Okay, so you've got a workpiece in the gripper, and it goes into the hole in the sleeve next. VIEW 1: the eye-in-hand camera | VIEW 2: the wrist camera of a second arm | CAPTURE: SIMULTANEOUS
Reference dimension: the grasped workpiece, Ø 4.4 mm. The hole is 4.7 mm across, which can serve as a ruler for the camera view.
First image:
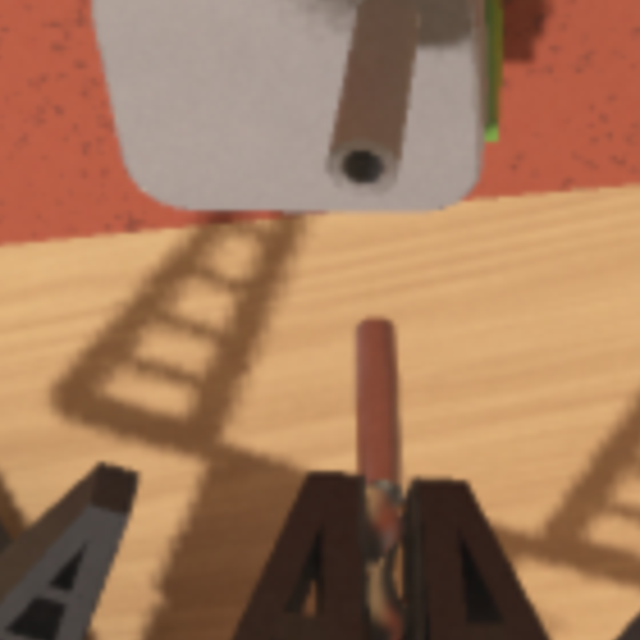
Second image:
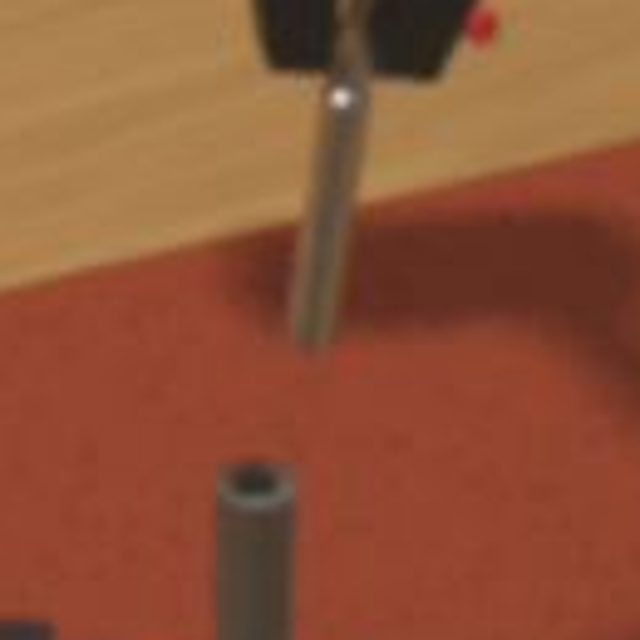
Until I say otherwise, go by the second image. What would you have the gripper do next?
Swing the workpiece's back end 6.0 deg left and 5.8 deg to the near side, pivoting on its leading end. Shift the workpiece 4.7 mm left and 4.5 mm to the far side. Then guide it straight in.
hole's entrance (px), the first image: [362, 168]
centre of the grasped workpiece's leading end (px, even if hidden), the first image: [375, 330]
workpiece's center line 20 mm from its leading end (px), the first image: [379, 469]
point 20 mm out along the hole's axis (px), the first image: [341, 293]
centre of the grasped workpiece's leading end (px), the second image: [309, 342]
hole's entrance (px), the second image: [255, 481]
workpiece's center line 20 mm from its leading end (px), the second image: [340, 132]
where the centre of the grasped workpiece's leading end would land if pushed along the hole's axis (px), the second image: [304, 511]
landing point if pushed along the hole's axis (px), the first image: [392, 210]
